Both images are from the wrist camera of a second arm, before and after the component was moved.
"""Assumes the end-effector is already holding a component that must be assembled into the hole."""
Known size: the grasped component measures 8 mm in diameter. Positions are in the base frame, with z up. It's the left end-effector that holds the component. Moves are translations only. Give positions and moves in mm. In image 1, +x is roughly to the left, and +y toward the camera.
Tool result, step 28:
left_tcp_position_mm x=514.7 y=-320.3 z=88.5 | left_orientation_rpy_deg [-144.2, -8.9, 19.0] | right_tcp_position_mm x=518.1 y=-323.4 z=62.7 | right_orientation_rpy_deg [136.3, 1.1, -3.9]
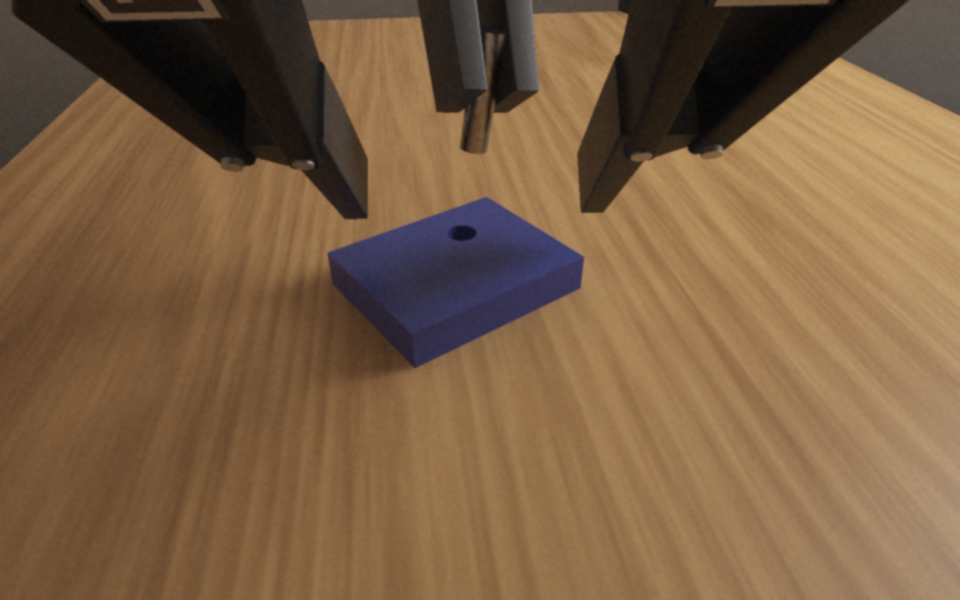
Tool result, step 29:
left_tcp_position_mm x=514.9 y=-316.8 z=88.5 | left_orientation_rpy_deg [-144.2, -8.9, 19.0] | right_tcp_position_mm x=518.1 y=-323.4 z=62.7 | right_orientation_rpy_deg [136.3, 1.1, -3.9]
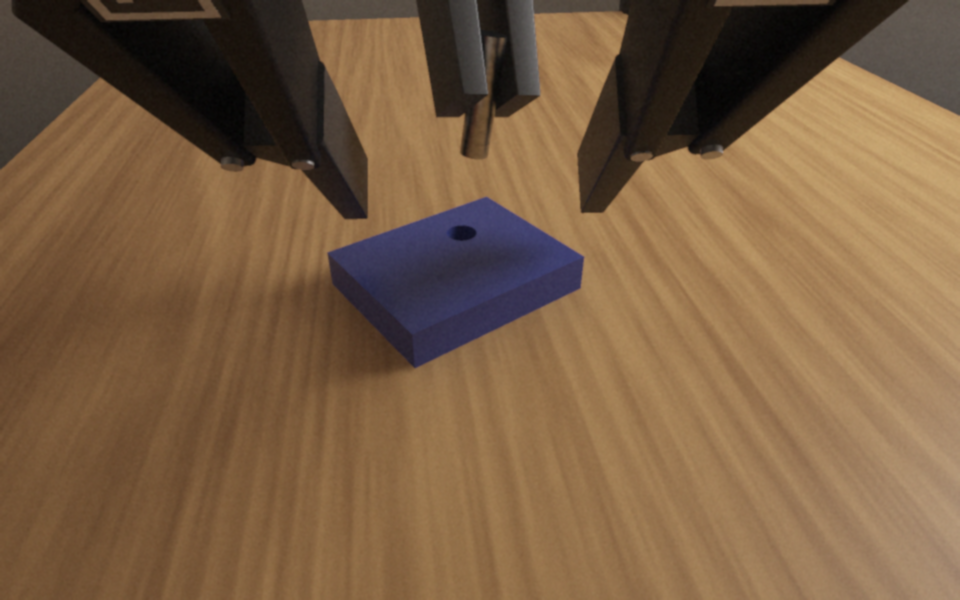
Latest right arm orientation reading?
[136.3, 1.1, -3.9]

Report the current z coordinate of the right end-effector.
62.7

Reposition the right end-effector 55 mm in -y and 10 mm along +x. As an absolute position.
x=528.1 y=-378.4 z=62.7
